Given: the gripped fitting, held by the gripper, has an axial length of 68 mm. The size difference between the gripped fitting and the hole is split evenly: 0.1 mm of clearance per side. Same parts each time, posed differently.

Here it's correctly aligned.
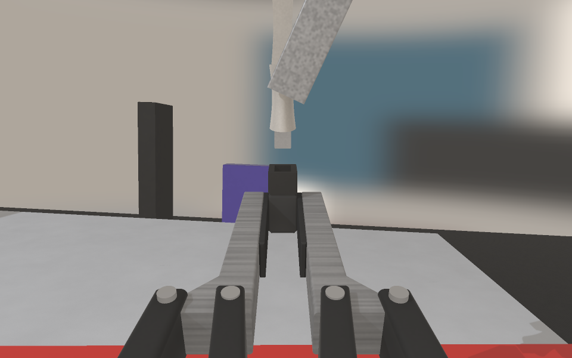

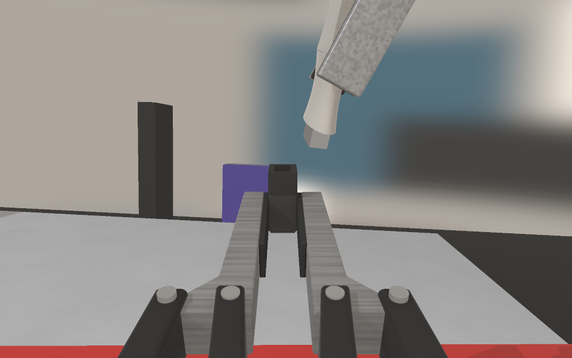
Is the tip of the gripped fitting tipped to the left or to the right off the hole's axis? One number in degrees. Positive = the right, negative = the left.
-11

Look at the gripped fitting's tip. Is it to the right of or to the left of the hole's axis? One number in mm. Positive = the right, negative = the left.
11.3

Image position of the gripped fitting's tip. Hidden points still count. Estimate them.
(314, 143)

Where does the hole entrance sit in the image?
(282, 168)

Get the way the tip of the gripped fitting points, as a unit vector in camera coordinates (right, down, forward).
[-0.18, 0.90, 0.39]
